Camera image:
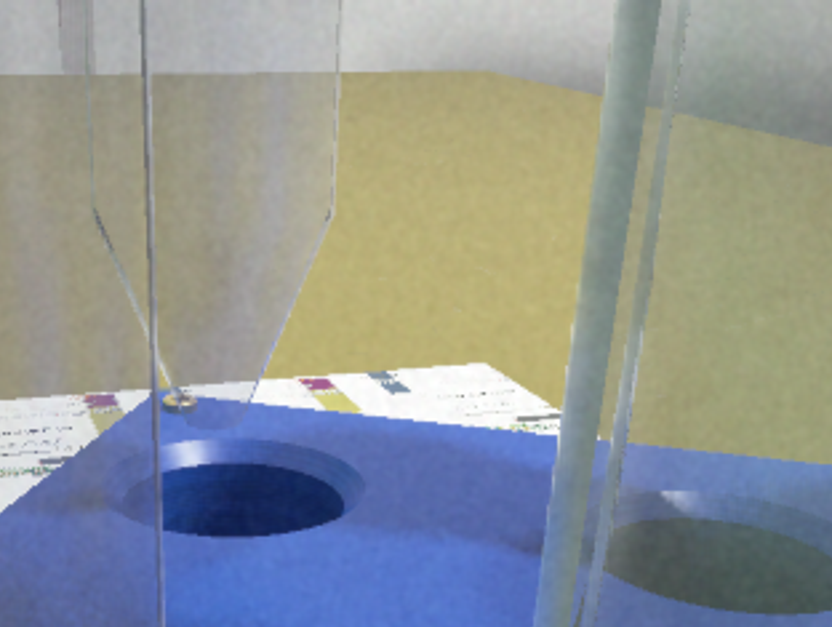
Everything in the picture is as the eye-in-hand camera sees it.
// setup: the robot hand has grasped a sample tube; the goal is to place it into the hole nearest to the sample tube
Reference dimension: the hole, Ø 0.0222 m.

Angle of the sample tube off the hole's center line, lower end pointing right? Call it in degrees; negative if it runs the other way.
0

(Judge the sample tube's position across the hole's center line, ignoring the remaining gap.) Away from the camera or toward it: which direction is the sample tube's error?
Toward the camera.

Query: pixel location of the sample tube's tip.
(213, 420)

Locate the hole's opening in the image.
(232, 483)

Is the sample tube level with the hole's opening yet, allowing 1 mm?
No

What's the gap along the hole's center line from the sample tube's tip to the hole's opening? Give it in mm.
8.3 mm

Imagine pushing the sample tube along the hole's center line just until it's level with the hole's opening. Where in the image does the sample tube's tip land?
(214, 505)

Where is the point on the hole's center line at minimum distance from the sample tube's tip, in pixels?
(232, 402)

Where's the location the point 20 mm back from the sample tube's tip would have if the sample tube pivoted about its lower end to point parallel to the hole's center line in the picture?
(212, 192)
